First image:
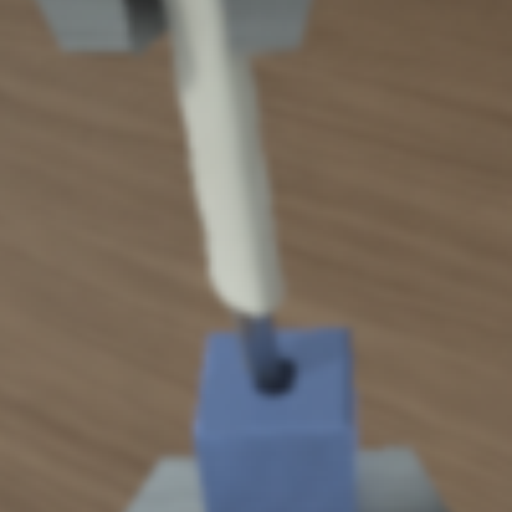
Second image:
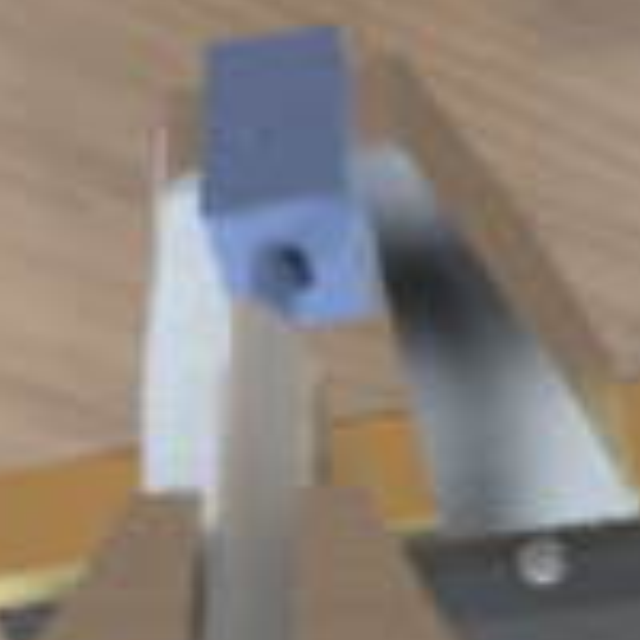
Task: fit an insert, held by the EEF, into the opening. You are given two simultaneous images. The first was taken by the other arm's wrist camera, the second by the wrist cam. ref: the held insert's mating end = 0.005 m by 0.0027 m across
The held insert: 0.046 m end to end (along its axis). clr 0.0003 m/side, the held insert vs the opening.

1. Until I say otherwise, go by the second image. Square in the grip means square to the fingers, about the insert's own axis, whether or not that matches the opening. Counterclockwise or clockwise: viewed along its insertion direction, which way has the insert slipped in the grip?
It has slipped counterclockwise in the grip.
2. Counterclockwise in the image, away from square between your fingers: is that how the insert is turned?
Yes
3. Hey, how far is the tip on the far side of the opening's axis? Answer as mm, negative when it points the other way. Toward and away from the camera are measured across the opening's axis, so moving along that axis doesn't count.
-1
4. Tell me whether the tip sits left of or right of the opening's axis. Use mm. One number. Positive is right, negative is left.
-1
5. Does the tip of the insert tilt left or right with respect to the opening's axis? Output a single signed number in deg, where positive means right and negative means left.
2
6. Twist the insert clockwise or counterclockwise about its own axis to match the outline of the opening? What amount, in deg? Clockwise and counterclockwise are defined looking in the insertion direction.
Hard to tell from this view: probably between 44° clockwise and 11° clockwise. I'd look again from closer, or from another side.
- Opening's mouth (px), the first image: [275, 376]
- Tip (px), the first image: [261, 368]
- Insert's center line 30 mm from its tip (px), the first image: [207, 31]
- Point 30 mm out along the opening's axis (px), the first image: [240, 37]
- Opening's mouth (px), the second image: [290, 269]
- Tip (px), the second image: [274, 265]
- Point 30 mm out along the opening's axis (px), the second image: [294, 549]
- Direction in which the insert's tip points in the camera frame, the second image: [0.00, -0.75, 0.67]
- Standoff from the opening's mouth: 0 mm
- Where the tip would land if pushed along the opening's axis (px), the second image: [274, 263]
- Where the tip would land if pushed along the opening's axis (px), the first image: [261, 370]
